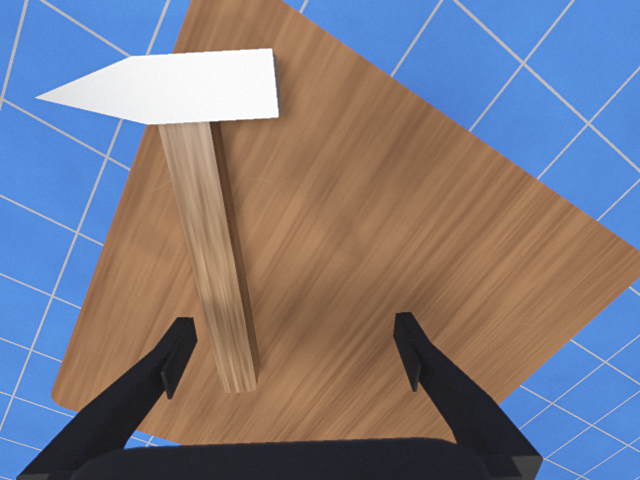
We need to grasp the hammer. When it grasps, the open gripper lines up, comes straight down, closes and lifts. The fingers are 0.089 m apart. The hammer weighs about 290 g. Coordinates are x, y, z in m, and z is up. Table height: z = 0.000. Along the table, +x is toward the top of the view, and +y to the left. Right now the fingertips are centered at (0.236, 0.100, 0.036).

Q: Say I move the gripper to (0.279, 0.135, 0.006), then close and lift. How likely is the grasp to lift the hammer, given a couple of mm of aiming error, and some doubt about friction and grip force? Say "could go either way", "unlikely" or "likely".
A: likely

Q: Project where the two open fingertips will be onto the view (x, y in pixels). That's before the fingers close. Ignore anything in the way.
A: (125, 214) and (314, 212)

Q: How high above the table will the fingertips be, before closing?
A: 0.006 m

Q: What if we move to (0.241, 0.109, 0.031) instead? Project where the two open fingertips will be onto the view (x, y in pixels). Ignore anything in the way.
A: (177, 311) and (373, 307)

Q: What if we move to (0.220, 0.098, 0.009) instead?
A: (220, 317) and (383, 314)

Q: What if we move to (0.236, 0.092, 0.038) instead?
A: (214, 331) and (414, 326)
